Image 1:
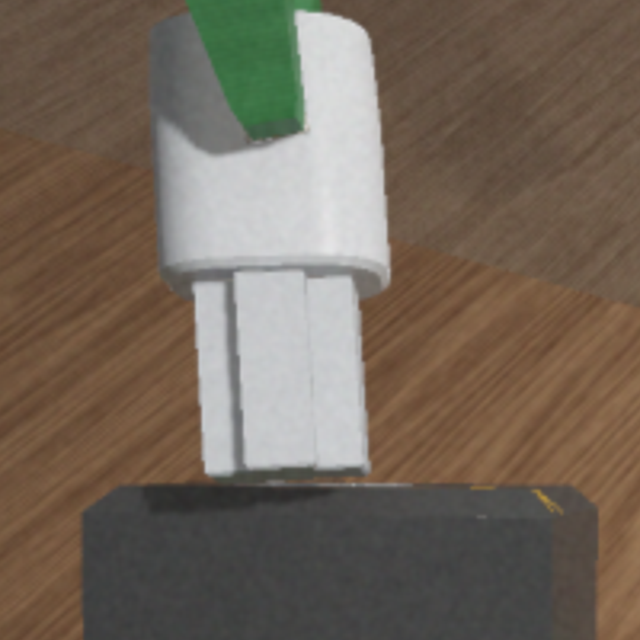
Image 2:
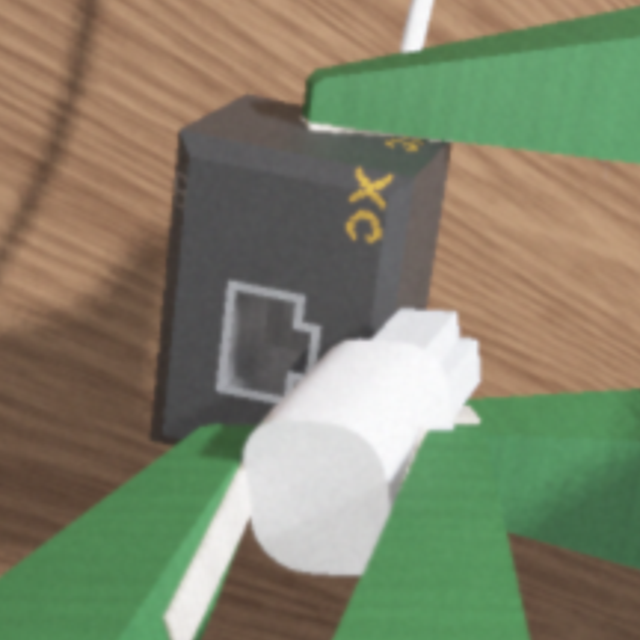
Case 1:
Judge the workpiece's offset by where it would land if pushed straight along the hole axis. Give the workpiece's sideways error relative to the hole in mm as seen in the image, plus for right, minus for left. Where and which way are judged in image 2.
+20 mm
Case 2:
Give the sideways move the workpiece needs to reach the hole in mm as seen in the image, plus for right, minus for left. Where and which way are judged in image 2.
-20 mm
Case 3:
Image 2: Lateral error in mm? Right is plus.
20 mm
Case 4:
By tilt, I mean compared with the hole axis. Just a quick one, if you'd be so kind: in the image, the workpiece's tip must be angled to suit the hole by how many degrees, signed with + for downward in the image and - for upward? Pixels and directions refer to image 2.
+4°
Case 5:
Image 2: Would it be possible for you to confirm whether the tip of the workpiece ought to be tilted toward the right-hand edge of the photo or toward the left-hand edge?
It ought to be tilted toward the left-hand edge.
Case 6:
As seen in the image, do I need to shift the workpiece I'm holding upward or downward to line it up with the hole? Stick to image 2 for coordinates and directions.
upward
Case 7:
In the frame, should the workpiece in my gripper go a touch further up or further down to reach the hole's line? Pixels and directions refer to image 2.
up
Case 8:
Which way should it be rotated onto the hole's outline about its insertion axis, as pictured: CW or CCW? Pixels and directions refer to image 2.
CW
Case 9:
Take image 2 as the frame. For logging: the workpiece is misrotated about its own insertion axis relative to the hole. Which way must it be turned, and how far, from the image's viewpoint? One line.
clockwise 12 degrees
